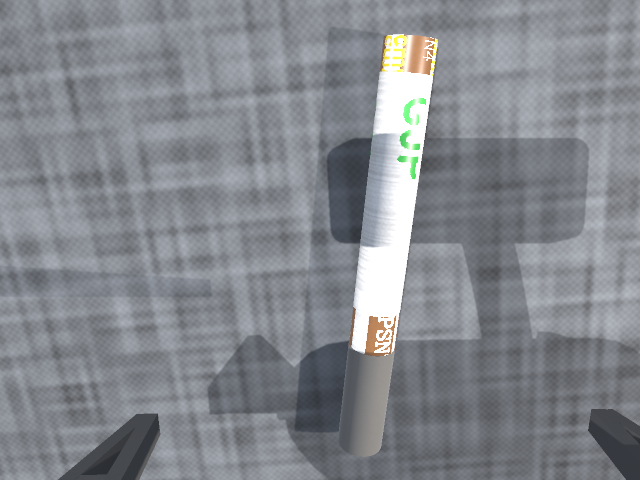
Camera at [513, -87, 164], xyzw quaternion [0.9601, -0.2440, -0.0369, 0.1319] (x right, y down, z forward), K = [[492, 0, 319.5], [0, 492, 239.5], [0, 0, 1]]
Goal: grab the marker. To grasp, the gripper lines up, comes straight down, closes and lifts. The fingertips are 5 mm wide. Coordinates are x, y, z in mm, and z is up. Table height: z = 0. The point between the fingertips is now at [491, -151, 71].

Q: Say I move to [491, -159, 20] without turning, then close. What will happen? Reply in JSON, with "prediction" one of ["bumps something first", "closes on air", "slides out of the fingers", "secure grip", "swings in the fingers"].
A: {"prediction": "closes on air"}

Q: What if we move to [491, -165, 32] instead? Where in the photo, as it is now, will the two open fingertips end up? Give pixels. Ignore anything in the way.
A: [226, 377] and [537, 373]

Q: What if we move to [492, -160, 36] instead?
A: [218, 368] and [541, 364]

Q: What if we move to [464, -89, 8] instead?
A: [45, 187] and [339, 182]

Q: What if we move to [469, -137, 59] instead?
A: [67, 384] and [456, 379]

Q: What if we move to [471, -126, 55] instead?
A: [58, 336] and [443, 332]
